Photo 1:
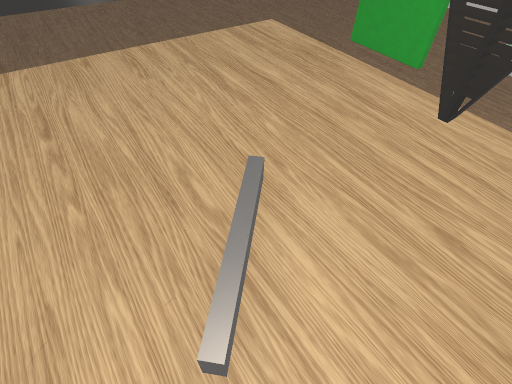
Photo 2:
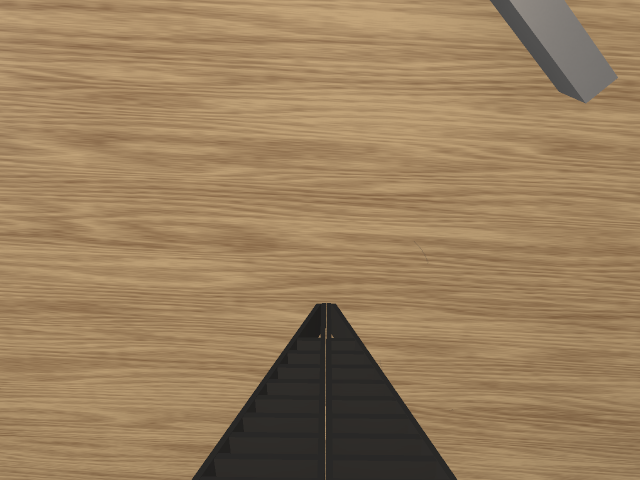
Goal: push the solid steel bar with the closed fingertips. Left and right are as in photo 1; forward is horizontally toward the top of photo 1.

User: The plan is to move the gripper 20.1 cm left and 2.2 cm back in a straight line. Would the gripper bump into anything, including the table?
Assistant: No
